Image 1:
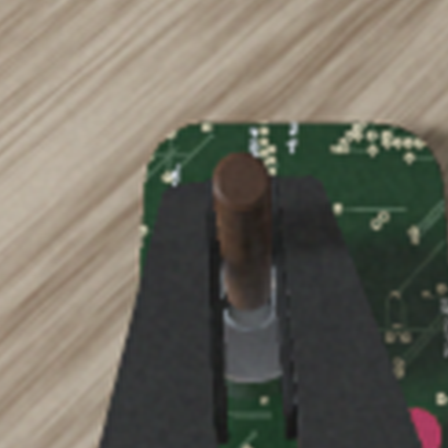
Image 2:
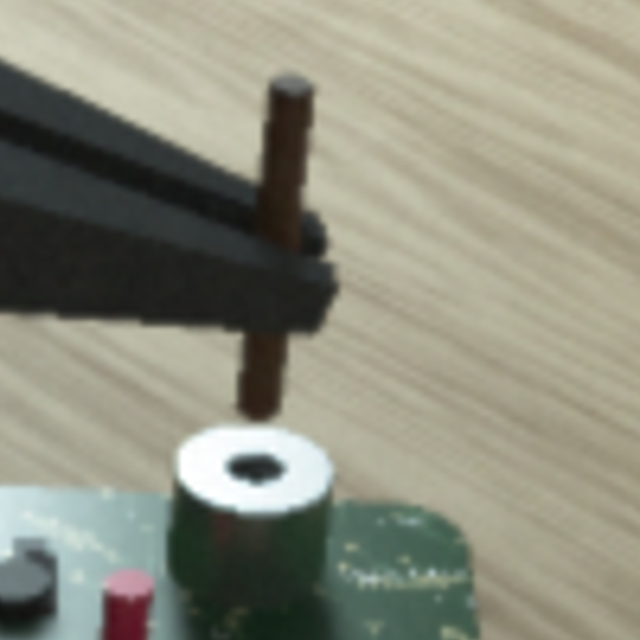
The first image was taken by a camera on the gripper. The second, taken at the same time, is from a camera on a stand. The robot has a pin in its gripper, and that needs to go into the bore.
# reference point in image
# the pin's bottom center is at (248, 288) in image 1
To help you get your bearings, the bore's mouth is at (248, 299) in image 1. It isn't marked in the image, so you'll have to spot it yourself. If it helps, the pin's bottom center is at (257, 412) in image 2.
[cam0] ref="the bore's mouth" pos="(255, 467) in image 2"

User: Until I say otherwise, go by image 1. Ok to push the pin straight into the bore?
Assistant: Yes. It's lined up and straight, so slide it straight in.
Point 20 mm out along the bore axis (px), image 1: (246, 254)
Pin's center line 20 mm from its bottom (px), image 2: (275, 244)
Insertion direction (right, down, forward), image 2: [-0.13, 0.93, 0.34]
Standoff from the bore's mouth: 6.8 mm
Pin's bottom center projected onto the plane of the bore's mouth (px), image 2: (252, 467)
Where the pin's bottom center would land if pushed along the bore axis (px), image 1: (249, 302)
